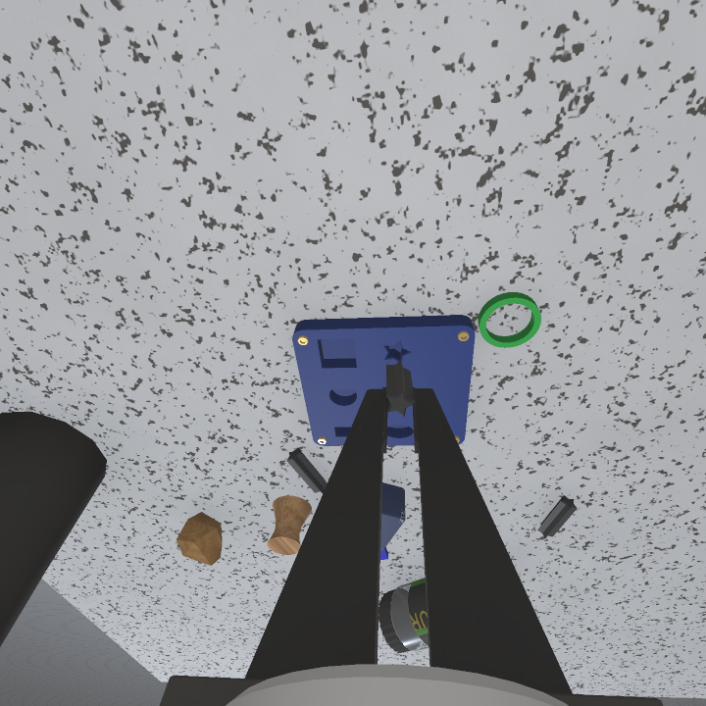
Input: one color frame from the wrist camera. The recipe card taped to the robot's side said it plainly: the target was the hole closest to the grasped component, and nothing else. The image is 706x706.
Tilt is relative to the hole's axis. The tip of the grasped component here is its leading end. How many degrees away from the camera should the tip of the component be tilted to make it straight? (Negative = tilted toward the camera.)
-20°
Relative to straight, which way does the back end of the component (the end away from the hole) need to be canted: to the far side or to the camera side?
Far side
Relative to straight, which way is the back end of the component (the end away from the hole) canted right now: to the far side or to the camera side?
Camera side
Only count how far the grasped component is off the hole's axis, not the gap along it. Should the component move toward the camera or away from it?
away
